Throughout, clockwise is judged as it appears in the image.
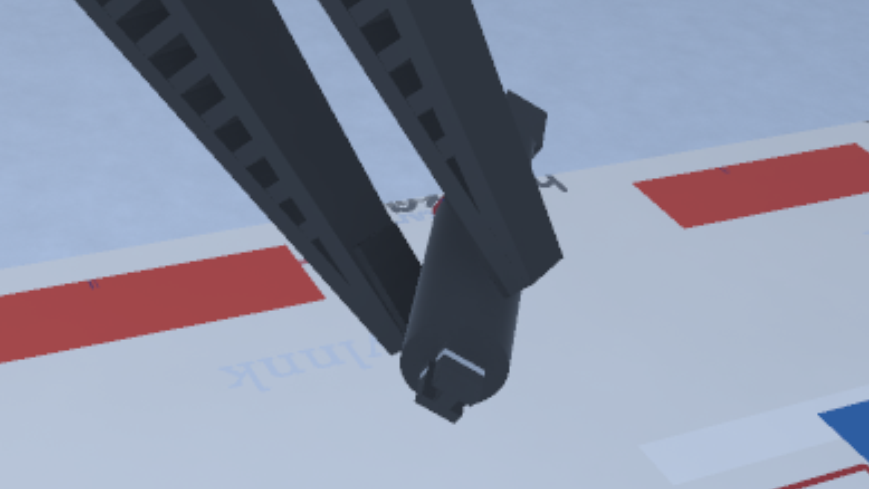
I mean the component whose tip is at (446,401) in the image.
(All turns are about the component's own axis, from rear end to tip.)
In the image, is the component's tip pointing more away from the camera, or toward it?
Toward

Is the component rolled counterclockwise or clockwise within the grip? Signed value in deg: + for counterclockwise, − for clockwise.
+18
